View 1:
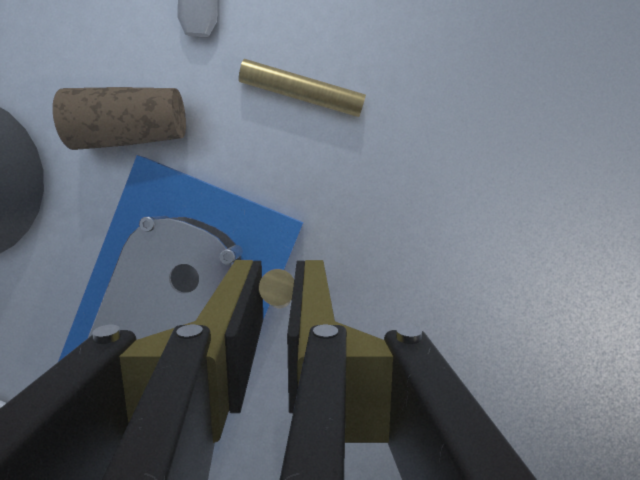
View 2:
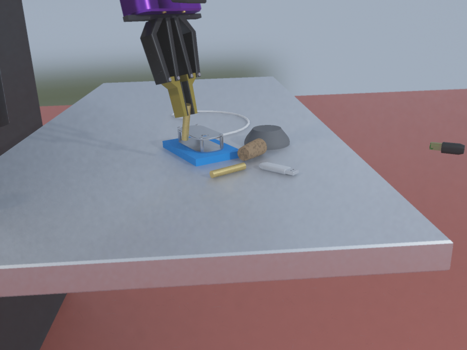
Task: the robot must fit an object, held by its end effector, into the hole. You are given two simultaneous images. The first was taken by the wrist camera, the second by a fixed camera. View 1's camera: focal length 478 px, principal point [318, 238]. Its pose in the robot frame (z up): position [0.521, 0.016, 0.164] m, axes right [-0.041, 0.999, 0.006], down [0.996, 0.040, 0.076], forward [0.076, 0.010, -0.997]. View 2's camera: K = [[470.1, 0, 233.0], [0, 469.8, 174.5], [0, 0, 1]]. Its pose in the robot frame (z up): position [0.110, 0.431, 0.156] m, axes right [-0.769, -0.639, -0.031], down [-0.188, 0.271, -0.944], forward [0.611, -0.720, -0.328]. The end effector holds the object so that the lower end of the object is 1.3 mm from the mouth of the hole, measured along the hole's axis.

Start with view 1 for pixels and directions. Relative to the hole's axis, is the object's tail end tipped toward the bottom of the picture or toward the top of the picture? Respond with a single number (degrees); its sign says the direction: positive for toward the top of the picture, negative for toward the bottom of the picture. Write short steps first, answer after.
Leading end at [279, 295]
50 mm back along its center line: [277, 287]
If it were straight, that would be at [264, 333]
The difference has a component of 45.3 px toward the top of the picture
At about 3.91 px/mm, that's 45.3 / 3.91 = 11.6 mm
Its tail end leans asin(11.6 / 50) = 13° that way, so its leading end points toward the bottom of the picture
Final answer: 13
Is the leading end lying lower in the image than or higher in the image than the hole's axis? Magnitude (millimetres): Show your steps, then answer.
Leading end at [279, 295], hole at [184, 278]
Gap along the axis ≈ 1.3 mm
Pushed straight in, it lands at [279, 294]
Its miss has a component of 15.8 px toward the bottom of the picture
Scale that way ≈ 2.77 px/mm
Offset = 15.8 / 2.77 = 5.7 mm
Final answer: Lower, 5.7 mm
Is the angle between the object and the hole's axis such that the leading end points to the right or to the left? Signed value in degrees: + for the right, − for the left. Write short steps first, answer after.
Leading end at [279, 295]
50 mm back along its center line: [277, 287]
If it were straight, that would be at [264, 333]
The difference has a component of 12.7 px to the right
At about 3.97 px/mm, that's 12.7 / 3.97 = 3.2 mm
Its tail end leans asin(3.2 / 50) = 4° that way, so its leading end points to the left
Final answer: -4
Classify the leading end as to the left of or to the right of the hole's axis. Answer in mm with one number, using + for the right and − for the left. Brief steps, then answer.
Leading end at [279, 295], hole at [184, 278]
Gap along the axis ≈ 1.3 mm
Pushed straight in, it lands at [279, 294]
Its miss has a component of 95.4 px to the right
Scale that way ≈ 2.8 px/mm
Offset = 95.4 / 2.8 = 34.1 mm
Final answer: 34.1
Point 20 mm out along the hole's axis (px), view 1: [166, 289]
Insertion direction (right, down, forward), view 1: [-0.01, -0.08, 1.00]
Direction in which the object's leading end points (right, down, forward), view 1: [-0.07, 0.16, 0.99]
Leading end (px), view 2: [184, 139]
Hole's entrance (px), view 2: [204, 135]
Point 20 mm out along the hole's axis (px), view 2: [204, 121]
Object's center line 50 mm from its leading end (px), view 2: [187, 104]
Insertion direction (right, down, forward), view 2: [0.03, 0.94, 0.33]
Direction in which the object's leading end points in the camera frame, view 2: [-0.12, 0.86, 0.50]
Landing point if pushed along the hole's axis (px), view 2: [185, 140]
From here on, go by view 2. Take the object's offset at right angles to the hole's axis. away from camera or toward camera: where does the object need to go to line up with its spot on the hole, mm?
away from camera, 21.2 mm
